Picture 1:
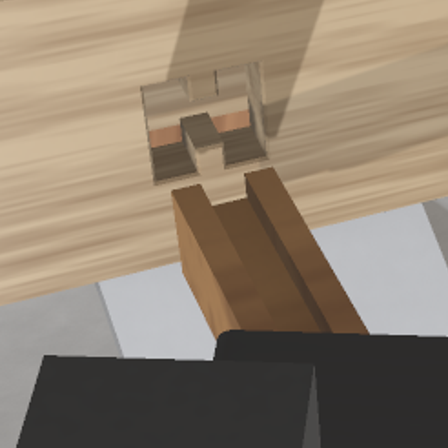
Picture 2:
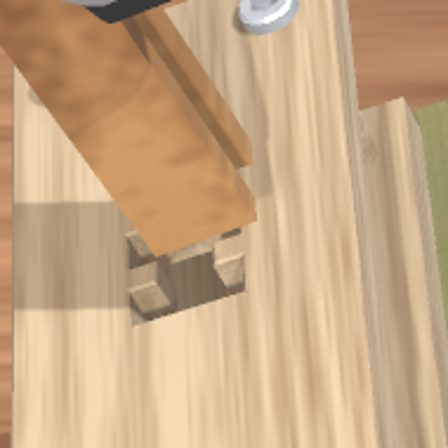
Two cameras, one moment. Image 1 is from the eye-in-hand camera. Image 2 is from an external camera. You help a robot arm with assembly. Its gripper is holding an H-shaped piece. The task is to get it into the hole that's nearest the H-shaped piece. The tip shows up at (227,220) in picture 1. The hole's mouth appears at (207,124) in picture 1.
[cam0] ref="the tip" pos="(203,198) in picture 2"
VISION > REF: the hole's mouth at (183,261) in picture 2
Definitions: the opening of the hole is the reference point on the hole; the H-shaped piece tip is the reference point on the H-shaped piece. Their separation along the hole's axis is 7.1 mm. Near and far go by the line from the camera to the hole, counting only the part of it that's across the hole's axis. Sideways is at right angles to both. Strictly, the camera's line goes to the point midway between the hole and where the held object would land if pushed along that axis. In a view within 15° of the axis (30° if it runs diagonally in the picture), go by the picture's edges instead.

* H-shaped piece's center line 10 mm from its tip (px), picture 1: (265,291)
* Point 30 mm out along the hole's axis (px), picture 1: (327,353)
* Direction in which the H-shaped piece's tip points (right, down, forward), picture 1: [-0.43, -0.66, 0.62]
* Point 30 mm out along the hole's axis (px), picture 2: (24,17)
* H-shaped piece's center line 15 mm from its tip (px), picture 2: (119,77)
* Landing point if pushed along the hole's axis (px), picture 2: (237,252)
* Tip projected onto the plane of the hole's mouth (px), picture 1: (202,170)
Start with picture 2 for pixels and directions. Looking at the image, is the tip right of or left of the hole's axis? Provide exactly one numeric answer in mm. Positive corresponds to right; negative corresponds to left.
4.1
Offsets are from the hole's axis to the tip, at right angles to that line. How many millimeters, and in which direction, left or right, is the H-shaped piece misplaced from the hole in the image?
4.1 mm, right
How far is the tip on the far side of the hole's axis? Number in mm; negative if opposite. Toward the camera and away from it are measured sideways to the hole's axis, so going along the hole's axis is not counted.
-2.6
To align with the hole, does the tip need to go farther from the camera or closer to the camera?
Farther
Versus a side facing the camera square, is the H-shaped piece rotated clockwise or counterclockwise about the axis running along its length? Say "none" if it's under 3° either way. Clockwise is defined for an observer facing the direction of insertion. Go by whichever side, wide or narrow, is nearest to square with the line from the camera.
Clockwise
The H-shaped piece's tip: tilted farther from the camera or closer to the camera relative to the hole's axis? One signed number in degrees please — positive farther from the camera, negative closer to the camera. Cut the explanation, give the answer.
-1
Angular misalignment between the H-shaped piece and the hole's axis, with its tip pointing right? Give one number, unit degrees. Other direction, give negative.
2
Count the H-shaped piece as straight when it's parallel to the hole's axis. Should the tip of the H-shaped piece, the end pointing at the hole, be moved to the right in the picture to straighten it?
No
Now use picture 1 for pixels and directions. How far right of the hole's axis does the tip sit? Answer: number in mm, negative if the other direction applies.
-2.3
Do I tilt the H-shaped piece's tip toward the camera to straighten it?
Yes.
